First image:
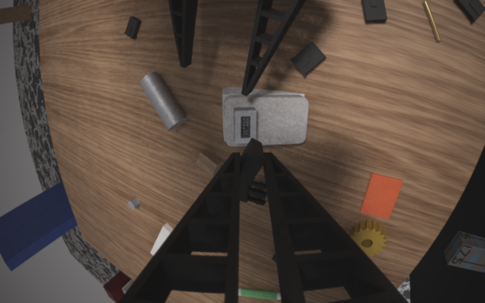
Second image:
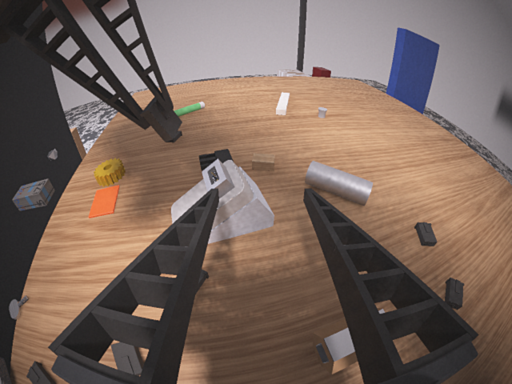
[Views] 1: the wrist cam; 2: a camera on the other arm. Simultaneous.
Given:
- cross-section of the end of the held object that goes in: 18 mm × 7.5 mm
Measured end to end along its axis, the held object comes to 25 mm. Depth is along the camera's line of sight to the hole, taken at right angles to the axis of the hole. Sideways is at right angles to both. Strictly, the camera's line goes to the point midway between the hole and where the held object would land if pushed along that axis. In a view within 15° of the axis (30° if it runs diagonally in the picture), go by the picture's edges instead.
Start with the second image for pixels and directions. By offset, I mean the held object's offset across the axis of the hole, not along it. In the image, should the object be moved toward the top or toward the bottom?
Bottom
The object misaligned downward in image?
No
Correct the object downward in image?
Yes
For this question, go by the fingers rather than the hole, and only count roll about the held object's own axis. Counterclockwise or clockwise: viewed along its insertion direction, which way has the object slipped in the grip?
It has slipped clockwise in the grip.
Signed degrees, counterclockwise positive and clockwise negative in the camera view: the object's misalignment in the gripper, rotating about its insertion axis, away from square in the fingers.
-30°
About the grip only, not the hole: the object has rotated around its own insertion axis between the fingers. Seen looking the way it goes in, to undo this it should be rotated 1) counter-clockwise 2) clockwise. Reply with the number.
1
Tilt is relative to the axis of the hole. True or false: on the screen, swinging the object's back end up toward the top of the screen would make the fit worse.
True
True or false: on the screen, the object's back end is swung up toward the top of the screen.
True
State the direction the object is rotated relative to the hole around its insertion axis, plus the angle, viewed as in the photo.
clockwise, 30°
